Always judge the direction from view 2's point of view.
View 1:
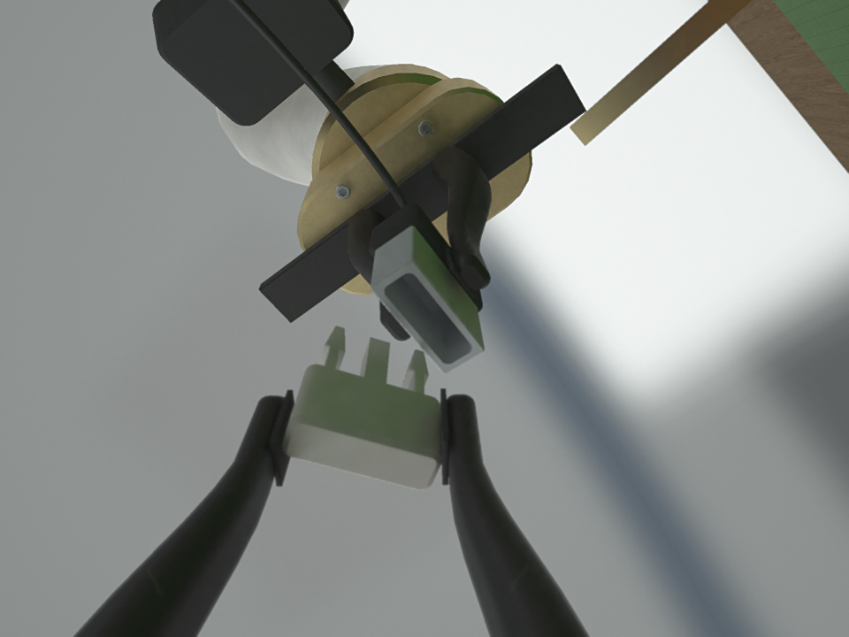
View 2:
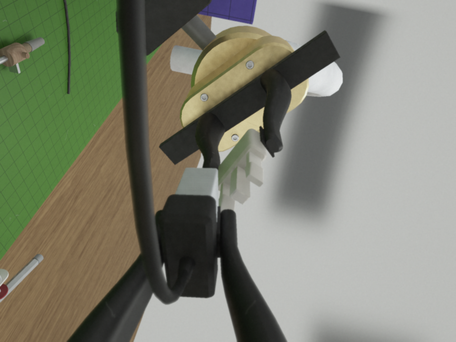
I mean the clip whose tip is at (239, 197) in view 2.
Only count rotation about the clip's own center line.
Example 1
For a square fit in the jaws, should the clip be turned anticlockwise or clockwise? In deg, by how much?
clockwise, 19°

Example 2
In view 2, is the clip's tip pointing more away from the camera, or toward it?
toward
